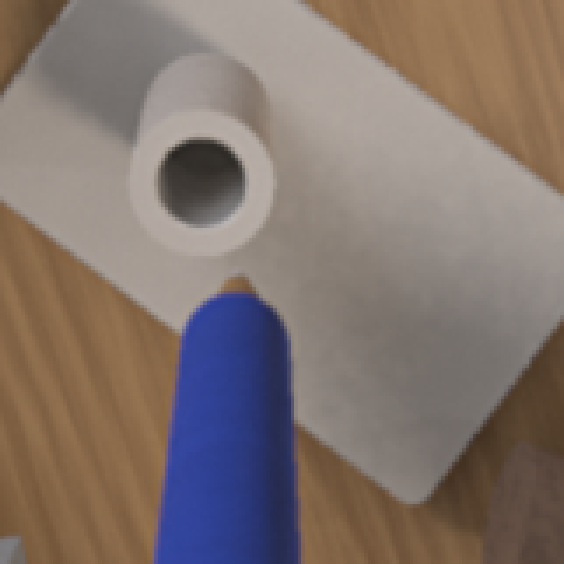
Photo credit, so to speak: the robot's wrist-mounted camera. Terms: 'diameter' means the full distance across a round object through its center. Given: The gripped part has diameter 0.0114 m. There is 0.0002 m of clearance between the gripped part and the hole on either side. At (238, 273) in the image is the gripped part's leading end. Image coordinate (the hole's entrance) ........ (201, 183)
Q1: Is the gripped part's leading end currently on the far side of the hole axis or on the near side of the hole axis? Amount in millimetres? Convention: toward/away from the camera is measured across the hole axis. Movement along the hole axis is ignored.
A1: far side, 1.4 mm

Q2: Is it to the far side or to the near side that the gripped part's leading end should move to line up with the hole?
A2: near side

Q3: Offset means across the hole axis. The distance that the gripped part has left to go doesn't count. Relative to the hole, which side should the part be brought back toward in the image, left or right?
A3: Left

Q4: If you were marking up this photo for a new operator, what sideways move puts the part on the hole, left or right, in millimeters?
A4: Left, 5.2 mm

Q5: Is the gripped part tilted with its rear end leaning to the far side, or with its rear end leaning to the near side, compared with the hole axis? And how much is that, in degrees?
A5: near side, 3.9°
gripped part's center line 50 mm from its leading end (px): (231, 461)
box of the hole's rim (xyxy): [156, 138, 246, 228]
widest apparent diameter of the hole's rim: 90 px
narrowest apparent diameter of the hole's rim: 88 px
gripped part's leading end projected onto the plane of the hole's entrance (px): (240, 196)
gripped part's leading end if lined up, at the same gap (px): (194, 257)
